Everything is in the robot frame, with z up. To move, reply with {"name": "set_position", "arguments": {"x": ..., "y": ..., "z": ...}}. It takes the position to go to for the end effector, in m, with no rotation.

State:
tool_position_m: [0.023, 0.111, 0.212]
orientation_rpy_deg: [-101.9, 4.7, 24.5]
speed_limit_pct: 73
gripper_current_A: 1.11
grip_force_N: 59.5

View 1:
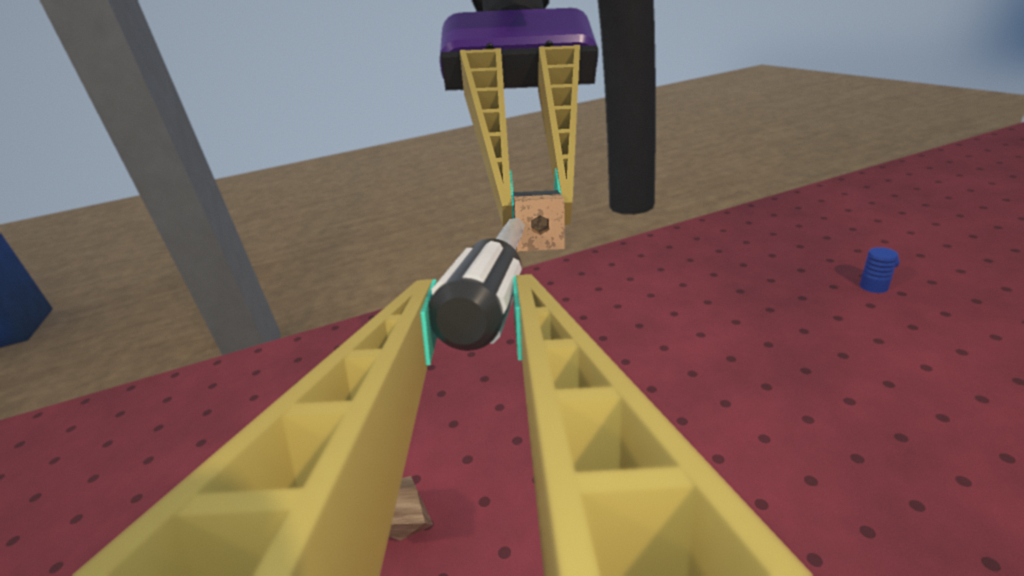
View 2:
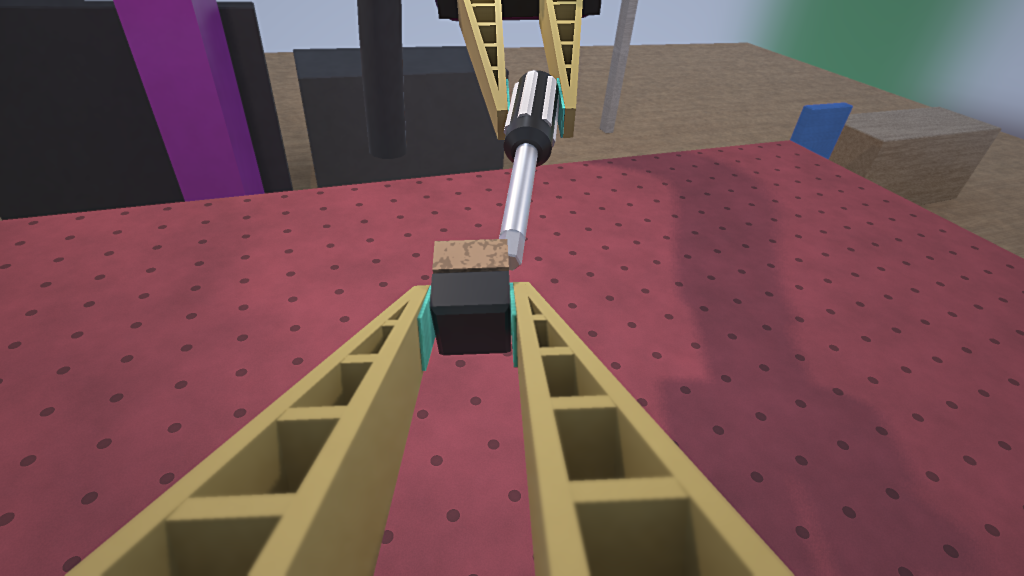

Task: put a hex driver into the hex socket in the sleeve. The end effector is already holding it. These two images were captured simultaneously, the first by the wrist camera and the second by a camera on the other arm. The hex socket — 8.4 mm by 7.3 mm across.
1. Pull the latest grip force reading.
59.5 N
